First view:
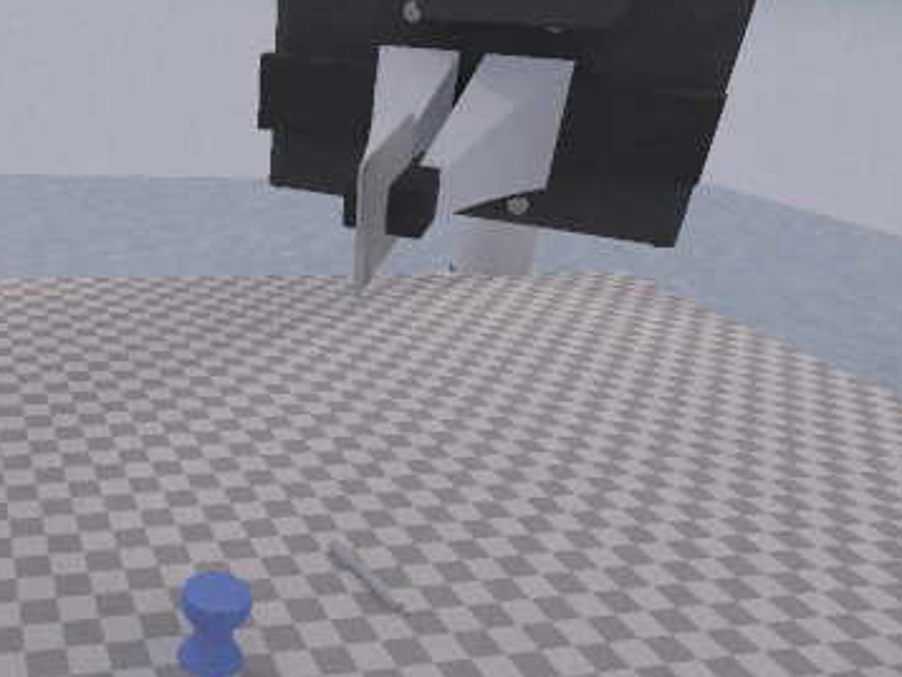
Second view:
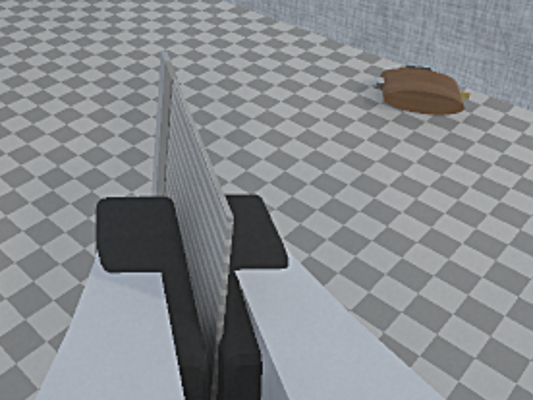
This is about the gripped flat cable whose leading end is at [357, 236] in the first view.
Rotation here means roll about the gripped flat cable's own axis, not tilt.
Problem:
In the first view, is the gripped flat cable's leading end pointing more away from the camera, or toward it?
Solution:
toward
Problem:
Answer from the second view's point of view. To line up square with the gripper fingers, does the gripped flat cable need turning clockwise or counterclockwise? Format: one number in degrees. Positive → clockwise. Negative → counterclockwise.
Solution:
-4
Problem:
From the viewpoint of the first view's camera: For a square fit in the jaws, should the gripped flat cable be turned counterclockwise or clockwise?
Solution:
clockwise
